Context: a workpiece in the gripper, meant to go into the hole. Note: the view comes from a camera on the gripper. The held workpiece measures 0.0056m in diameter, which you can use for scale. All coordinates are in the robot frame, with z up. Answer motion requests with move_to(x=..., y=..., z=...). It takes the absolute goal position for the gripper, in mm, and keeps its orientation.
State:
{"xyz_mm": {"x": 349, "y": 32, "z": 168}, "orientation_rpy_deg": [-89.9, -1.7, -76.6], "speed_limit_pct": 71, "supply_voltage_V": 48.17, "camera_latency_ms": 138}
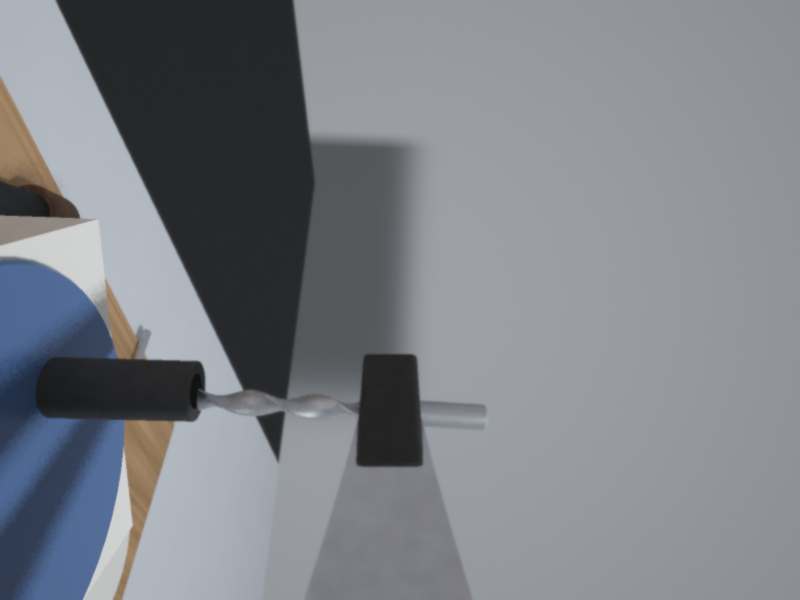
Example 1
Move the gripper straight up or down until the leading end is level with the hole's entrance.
move_to(x=349, y=32, z=168)
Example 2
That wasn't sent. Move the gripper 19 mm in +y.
move_to(x=349, y=51, z=168)
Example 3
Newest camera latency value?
138 ms
